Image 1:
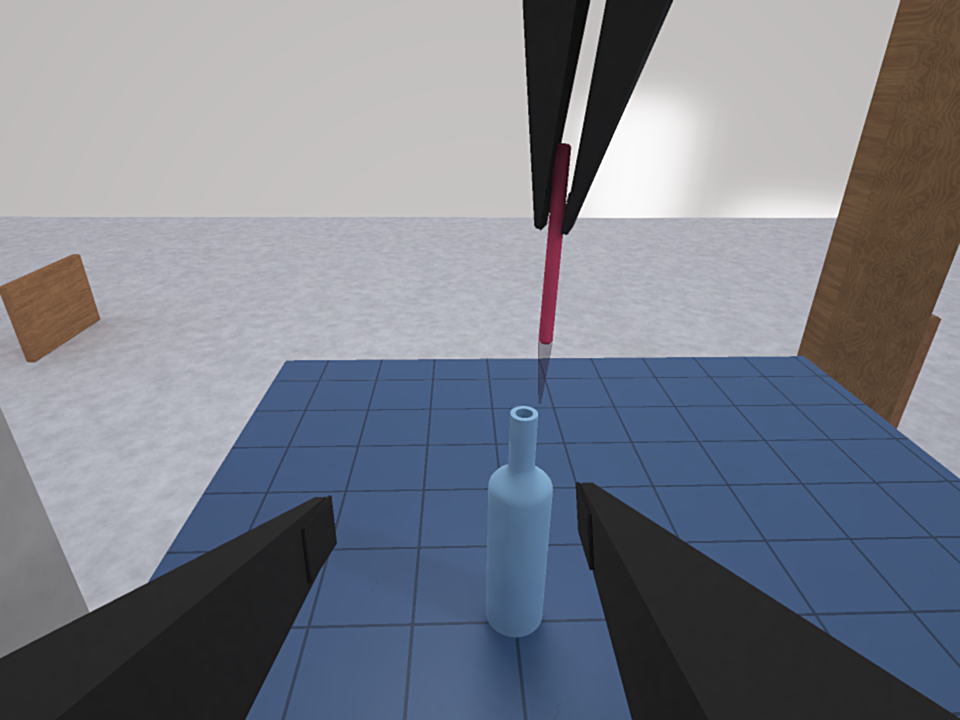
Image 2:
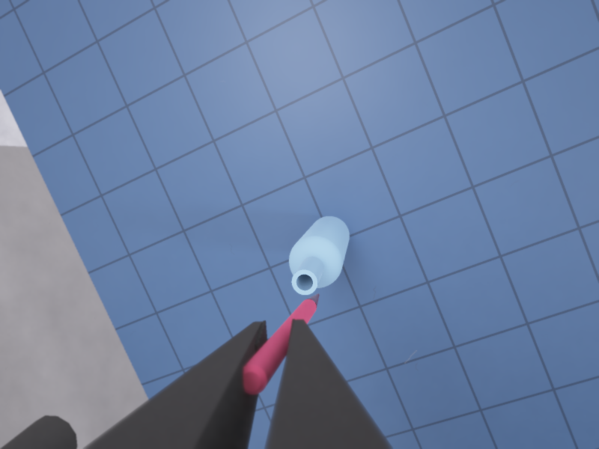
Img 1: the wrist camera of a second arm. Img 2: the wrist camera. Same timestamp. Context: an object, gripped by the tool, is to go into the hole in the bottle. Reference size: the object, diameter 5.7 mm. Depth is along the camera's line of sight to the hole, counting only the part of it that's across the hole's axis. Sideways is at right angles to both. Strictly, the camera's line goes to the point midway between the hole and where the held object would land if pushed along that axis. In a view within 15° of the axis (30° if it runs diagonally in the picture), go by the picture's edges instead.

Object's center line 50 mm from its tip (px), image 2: [297, 321]
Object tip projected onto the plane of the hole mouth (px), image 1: [538, 420]

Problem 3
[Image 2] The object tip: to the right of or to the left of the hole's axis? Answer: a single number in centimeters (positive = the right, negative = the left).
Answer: 0.78

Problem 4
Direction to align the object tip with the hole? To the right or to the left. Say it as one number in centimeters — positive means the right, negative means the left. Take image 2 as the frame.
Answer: -0.78
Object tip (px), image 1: [539, 403]
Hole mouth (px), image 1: [524, 413]
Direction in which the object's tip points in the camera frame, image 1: [-0.05, 0.95, 0.31]
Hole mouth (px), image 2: [304, 282]
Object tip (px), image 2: [318, 294]
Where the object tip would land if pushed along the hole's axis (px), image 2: [320, 289]

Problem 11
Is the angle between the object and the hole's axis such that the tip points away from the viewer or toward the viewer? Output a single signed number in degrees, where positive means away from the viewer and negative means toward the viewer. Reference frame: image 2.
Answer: 8
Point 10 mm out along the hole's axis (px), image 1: [525, 393]
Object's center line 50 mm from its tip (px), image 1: [550, 284]
